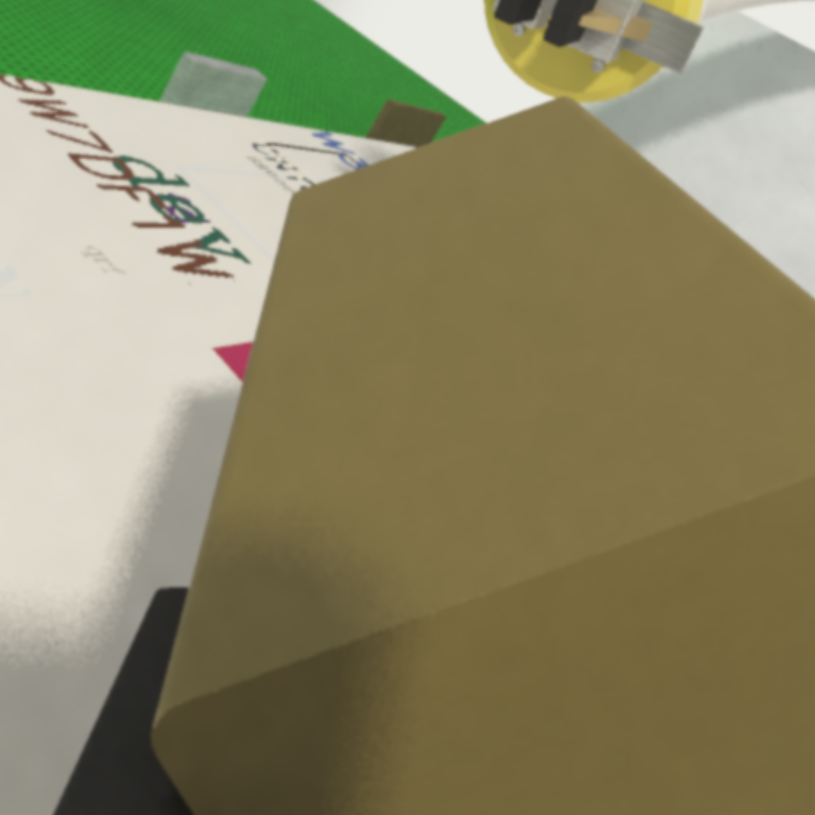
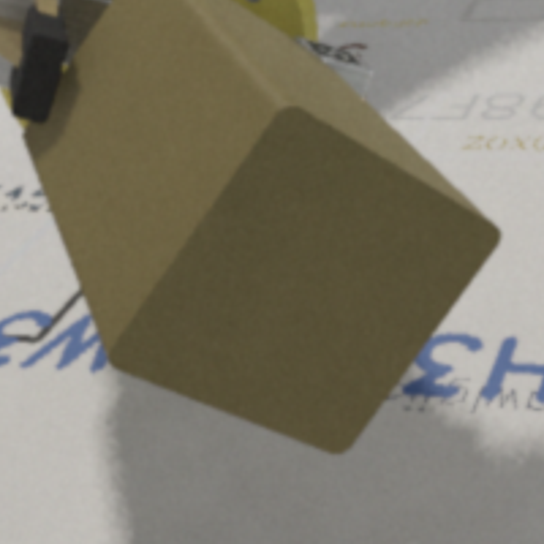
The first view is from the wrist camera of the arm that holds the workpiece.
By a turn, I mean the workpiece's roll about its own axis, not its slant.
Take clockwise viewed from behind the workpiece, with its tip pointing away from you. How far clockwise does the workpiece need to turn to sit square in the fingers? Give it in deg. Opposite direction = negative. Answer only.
18

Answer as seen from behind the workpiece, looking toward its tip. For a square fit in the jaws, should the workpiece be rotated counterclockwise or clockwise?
clockwise

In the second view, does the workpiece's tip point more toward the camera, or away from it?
toward
